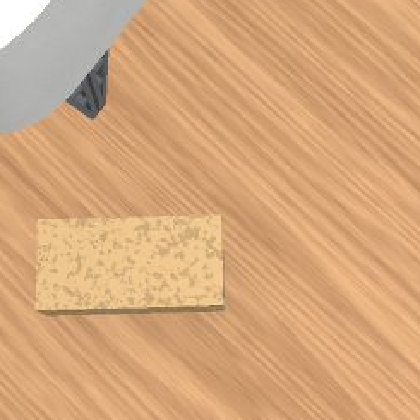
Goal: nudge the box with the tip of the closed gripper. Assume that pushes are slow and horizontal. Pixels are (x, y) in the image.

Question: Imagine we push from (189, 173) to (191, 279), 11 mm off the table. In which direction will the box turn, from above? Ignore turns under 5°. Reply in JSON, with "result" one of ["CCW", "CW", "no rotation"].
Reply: {"result": "CW"}
